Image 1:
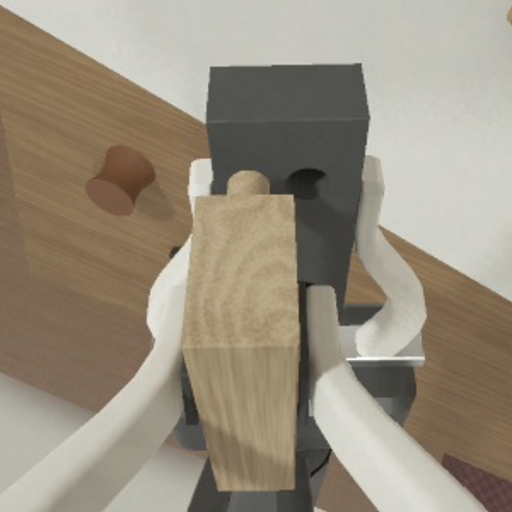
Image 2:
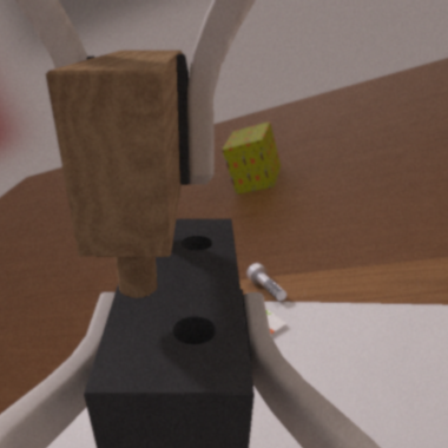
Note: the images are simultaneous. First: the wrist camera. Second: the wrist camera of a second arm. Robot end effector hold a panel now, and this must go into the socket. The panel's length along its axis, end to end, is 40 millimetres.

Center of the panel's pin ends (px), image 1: (252, 249)
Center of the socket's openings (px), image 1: (305, 244)
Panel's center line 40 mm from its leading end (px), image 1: (249, 433)
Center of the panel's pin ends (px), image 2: (149, 248)
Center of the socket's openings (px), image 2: (195, 279)
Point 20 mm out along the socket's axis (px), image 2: (194, 199)
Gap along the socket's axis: 5.5 mm
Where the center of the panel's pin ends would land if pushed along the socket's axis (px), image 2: (150, 267)
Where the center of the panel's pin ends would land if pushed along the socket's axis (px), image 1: (253, 229)

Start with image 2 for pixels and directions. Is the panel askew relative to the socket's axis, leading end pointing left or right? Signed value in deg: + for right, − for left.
0

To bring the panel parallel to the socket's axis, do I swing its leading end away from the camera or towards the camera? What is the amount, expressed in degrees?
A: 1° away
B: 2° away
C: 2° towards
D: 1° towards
B

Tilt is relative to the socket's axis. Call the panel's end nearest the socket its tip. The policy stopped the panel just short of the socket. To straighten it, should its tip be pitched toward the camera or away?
Its tip should be pitched away from the camera.

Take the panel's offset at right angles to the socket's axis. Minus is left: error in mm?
-10.8 mm

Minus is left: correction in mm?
10.8 mm

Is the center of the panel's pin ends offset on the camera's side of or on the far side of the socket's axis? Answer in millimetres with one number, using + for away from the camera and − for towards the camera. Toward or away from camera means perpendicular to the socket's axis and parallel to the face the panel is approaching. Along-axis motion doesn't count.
6.4

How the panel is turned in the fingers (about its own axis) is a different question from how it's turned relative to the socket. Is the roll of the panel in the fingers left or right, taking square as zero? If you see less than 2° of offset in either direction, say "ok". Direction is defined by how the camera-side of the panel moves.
ok
